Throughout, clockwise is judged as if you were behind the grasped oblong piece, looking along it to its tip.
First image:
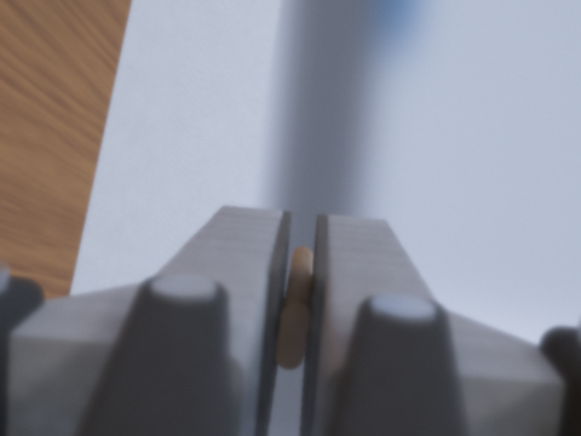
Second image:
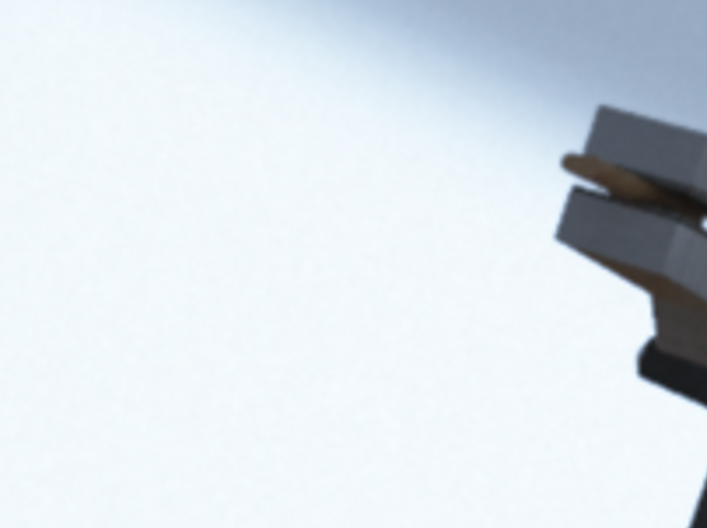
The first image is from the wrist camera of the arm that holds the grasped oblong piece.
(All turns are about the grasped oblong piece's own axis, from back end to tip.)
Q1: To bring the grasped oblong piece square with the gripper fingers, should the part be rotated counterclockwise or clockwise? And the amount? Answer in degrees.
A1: 4 degrees counterclockwise

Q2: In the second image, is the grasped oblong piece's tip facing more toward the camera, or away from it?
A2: toward
